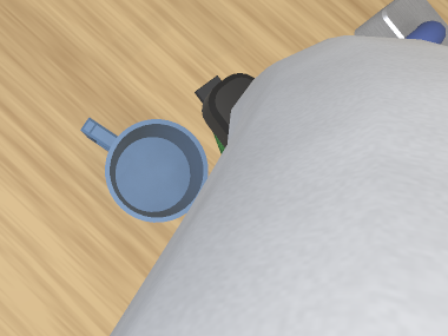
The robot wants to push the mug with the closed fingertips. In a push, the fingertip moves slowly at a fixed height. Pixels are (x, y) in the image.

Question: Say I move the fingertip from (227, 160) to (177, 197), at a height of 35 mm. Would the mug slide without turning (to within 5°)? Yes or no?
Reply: No
